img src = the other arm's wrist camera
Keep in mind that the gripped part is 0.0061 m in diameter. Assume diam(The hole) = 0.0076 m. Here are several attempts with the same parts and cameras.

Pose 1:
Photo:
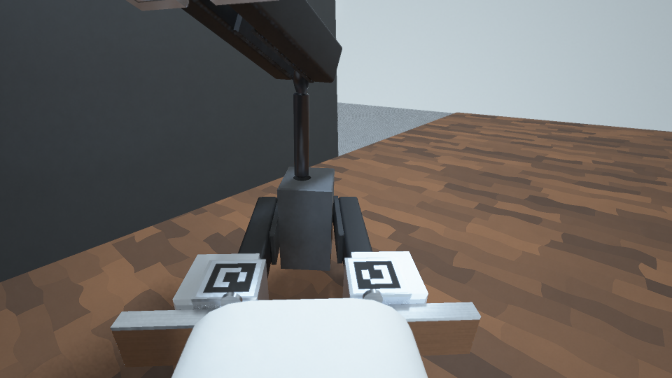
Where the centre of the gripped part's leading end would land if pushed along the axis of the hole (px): [301, 178]

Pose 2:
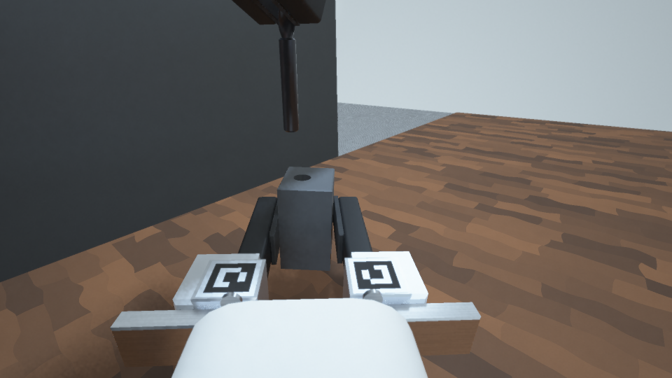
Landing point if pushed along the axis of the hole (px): [292, 176]
